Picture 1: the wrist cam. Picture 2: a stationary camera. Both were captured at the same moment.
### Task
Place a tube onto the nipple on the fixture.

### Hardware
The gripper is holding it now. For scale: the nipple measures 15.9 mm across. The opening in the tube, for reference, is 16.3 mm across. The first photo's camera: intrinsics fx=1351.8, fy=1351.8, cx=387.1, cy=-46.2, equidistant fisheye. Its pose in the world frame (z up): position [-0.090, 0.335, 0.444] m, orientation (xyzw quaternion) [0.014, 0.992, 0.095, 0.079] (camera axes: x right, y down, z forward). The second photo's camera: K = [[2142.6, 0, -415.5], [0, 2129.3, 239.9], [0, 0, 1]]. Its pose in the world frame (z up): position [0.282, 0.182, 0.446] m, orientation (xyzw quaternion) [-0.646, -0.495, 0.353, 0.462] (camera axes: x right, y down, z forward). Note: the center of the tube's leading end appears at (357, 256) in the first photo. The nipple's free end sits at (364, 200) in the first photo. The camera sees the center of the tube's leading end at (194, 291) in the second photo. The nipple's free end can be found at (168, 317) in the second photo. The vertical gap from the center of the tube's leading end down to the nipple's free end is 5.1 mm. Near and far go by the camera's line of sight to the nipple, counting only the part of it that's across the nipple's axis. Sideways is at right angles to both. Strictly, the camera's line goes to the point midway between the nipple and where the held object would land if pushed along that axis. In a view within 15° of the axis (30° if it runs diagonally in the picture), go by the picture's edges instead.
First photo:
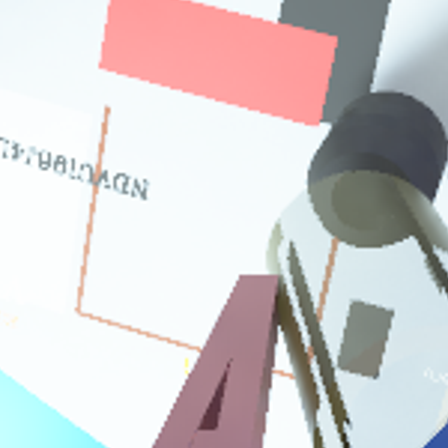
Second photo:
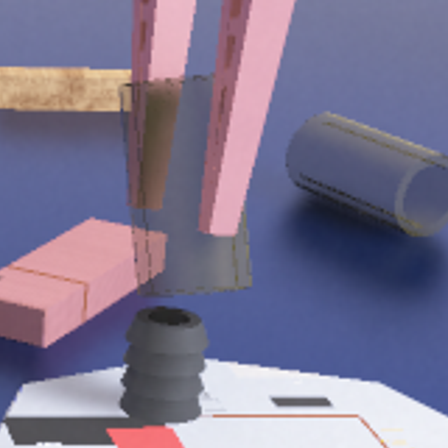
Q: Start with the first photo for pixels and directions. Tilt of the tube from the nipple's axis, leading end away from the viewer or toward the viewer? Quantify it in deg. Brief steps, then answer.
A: Leading end at (357, 256)
30 mm back along its center line: (408, 373)
If it were straight, that would be at (302, 379)
The difference has a component of 39.2 px toward the viewer
At about 8.88 px/mm, that's 39.2 / 8.88 = 4.4 mm
Its tail end leans asin(4.4 / 30) = 8° that way, so its leading end points away from the viewer
So: 8° away

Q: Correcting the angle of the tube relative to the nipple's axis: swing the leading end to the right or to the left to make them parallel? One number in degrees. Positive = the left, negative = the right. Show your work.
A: Leading end at (357, 256)
30 mm back along its center line: (408, 373)
If it were straight, that would be at (302, 379)
The difference has a component of 93.4 px to the right
At about 10.43 px/mm, that's 93.4 / 10.43 = 9.0 mm
Its tail end leans asin(9.0 / 30) = 17° that way, so its leading end points to the left
So: -17

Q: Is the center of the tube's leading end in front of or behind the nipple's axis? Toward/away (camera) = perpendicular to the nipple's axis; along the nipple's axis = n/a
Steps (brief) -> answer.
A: The first photo: leading end at (357, 256), nipple at (364, 200)
The second photo: leading end at (194, 291), nipple at (168, 317)
Let g be the gap along the axis, d the offset away from the first photo's camera, and s the offset to the right in the first photo
s ≈ 1.9 mm
In the first photo it looks 6.2 mm out along the axis: 0.4 g + 0.92 d - 0.01 s = 6.2
In the second photo it looks 5.6 mm out along the axis: 0.94 g + 0.04 d + 0.34 s = 5.6
Solving: g = 5.1 mm, d = 4.6 mm
So: behind

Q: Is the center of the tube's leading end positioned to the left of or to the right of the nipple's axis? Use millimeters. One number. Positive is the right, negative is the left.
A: 1.9
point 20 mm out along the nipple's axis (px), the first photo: (331, 269)
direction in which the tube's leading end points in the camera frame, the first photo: [-0.18, -0.17, 0.97]
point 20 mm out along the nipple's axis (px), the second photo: (178, 220)
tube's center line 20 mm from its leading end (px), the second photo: (185, 189)
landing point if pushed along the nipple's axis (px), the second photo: (192, 315)
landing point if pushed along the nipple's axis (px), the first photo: (364, 239)
